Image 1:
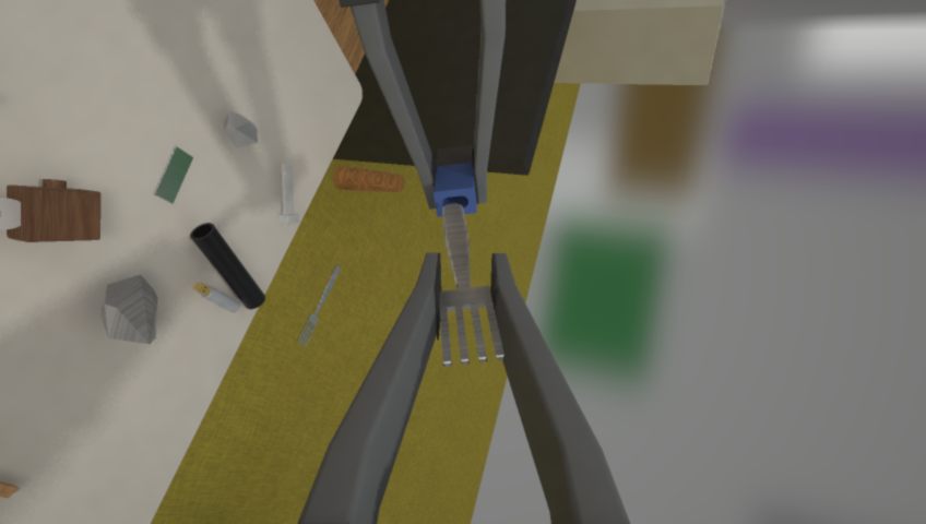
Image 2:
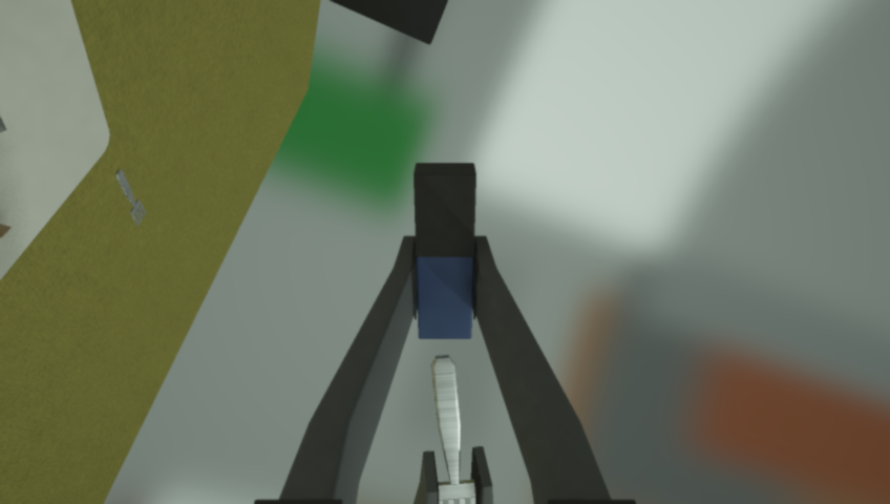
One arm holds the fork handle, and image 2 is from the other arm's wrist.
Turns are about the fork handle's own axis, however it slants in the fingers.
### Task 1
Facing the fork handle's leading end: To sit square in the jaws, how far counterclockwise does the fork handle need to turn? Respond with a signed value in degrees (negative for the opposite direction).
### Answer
5
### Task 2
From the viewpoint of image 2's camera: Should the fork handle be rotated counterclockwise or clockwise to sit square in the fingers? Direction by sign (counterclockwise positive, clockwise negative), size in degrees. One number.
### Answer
5
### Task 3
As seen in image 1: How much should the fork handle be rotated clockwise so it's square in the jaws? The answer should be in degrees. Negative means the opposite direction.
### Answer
5
